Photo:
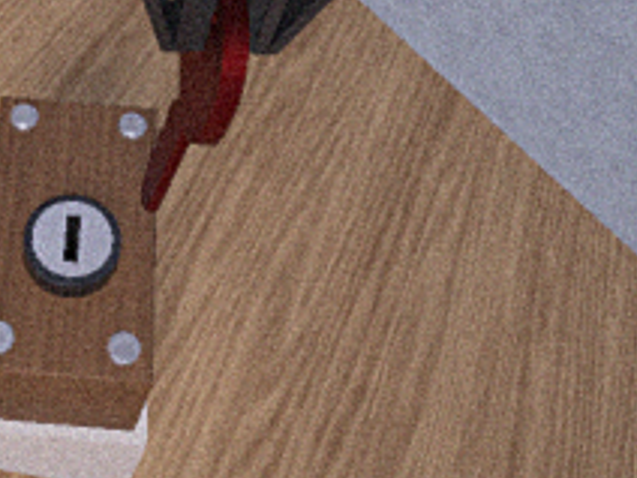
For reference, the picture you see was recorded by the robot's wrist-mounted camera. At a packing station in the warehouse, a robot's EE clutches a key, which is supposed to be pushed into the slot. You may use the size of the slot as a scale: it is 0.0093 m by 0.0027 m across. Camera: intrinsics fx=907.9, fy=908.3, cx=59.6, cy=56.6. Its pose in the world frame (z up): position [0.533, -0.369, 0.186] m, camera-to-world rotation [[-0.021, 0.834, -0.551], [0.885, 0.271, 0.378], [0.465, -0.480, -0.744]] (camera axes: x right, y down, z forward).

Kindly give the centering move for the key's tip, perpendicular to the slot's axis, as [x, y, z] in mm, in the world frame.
[1.2, -10.9, -5.3]
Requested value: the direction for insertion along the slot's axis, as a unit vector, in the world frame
[0.03, 0.44, -0.90]
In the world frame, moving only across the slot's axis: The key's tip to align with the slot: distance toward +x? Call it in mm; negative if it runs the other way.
1.2
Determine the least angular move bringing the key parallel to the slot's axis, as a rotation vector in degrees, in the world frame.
[5, 0, 0]
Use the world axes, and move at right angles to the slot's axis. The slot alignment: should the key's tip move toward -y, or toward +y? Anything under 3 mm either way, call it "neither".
-y
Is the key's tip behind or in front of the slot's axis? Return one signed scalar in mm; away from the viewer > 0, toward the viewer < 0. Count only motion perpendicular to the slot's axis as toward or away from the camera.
3.2
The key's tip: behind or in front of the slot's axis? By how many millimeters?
Behind, 3.2 mm
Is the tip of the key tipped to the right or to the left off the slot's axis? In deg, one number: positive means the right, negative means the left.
-5.0
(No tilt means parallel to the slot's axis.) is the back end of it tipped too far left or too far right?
right
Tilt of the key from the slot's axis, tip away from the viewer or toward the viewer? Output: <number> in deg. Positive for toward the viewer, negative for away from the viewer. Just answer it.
1.3
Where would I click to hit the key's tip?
[147, 196]
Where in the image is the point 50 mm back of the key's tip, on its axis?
[226, 16]
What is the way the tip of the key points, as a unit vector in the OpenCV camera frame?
[-0.12, 0.57, 0.81]
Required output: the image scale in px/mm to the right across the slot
5.5
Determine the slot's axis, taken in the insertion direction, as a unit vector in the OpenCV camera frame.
[-0.03, 0.57, 0.82]
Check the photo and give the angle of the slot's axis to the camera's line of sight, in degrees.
23.9 deg
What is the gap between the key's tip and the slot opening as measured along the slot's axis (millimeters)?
15.4 mm
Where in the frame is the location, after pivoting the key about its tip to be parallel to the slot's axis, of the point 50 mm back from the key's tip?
[190, 16]
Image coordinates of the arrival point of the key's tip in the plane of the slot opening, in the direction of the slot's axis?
[138, 234]
